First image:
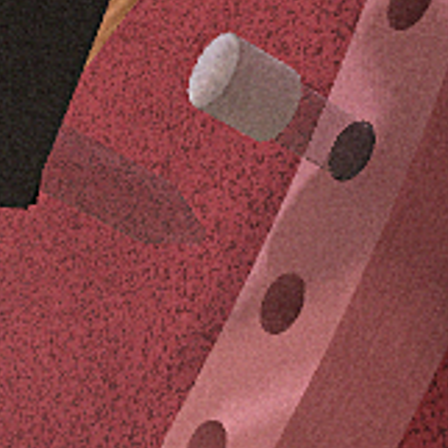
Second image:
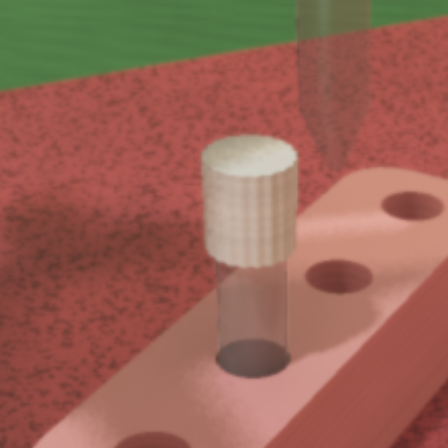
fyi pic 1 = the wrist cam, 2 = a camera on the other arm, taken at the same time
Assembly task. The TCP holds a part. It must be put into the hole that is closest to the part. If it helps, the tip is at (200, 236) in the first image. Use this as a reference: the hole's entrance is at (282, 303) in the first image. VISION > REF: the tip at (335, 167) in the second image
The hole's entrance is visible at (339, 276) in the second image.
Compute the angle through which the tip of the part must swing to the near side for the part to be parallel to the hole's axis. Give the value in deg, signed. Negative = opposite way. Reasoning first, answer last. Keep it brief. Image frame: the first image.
If it were straight, the part would be seen about 59° from end-on
It's seen about 58° from end-on
Its tail end leans 59 - 58 = 1° to the near side, so its tip points to the far side
=> 1

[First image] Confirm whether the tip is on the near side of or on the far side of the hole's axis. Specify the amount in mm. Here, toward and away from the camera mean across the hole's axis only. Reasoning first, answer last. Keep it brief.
The first image: tip at (200, 236), hole at (282, 303)
The second image: tip at (335, 167), hole at (339, 276)
Let g be the gap along the axis, d the offset away from the first image's camera, and s the offset downward in the first image
s ≈ -4.9 mm
In the first image it looks 18.9 mm out along the axis: 0.79 g + 0.61 d + 0.01 s = 18.9
In the second image it looks -1.1 mm across the axis (right is positive): 0.91 d + 0.42 s = -1.1
Solving: g = 23.2 mm, d = 1.1 mm
=> 1.1 mm to the far side

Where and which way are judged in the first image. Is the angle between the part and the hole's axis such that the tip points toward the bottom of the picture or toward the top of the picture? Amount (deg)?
3° down

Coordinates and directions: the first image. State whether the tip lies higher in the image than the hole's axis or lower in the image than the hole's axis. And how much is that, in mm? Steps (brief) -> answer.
Tip at (200, 236), hole at (282, 303)
Gap along the axis ≈ 23.2 mm
Pushed straight in, it lands at (290, 279)
Its miss has a component of 25.1 px toward the top of the picture
Scale that way ≈ 5.13 px/mm
Offset = 25.1 / 5.13 = 4.9 mm
=> 4.9 mm higher

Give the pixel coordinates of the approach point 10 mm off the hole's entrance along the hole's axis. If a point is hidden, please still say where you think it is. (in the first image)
(245, 286)

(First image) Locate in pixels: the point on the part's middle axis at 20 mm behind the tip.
(115, 190)

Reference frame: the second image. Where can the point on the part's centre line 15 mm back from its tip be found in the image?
(333, 80)

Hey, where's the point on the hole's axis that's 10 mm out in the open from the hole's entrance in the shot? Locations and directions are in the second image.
(340, 226)

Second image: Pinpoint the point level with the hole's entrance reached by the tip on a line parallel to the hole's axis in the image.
(332, 289)
